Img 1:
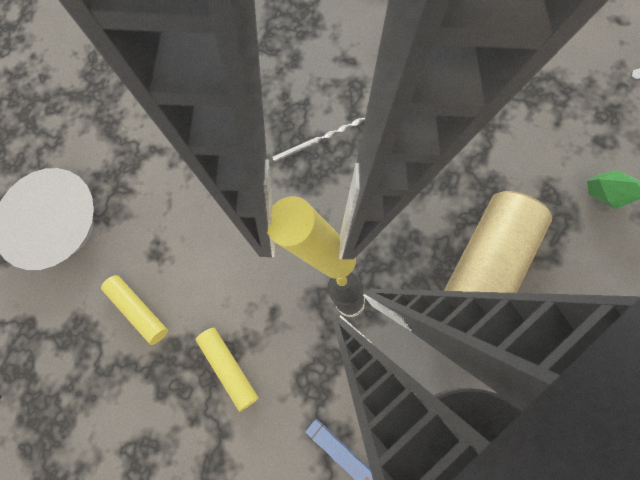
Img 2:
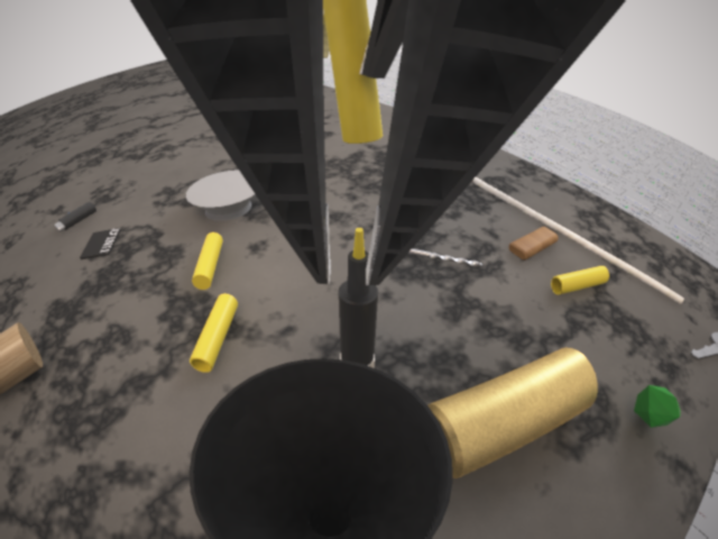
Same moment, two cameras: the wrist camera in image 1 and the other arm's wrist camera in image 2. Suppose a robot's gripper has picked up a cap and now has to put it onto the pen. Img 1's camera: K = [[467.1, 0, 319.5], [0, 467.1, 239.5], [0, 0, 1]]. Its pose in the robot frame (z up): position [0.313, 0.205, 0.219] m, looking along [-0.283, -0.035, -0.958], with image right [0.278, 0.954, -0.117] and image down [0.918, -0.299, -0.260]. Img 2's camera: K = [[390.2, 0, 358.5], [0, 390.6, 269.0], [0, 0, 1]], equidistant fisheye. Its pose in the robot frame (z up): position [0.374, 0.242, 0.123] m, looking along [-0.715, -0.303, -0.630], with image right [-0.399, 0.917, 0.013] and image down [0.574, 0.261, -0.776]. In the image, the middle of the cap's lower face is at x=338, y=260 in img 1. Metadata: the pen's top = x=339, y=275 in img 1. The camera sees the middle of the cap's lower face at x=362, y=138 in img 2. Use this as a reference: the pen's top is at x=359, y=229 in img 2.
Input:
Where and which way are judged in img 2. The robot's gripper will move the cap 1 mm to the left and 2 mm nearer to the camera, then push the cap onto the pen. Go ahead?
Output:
No. That move goes the wrong way. Tilt the cap's back end 7.9° to the right and 5.9° nearer to the camera, pivoting on its leading end. Move the cap 1 mm to the left and 2 mm further from the camera. Then guide it straight on.
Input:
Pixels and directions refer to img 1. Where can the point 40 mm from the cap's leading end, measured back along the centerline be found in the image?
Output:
x=290, y=221
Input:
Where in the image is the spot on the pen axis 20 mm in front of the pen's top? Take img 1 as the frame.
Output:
x=335, y=264
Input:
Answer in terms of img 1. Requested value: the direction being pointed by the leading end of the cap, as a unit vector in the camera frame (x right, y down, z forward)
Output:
[0.28, 0.24, 0.93]
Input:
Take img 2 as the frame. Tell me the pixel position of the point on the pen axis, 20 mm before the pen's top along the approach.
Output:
x=360, y=171
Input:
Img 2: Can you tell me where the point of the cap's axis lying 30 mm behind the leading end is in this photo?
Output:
x=348, y=27
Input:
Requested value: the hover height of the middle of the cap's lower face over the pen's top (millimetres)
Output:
31 mm
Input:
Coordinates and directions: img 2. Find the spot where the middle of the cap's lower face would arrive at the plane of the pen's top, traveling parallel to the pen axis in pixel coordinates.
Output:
x=361, y=233
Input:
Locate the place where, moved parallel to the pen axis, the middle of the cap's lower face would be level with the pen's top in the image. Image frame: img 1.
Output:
x=345, y=279
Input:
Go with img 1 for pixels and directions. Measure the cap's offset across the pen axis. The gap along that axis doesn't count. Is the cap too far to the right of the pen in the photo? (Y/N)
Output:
Y
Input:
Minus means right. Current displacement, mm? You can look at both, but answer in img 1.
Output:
-2 mm
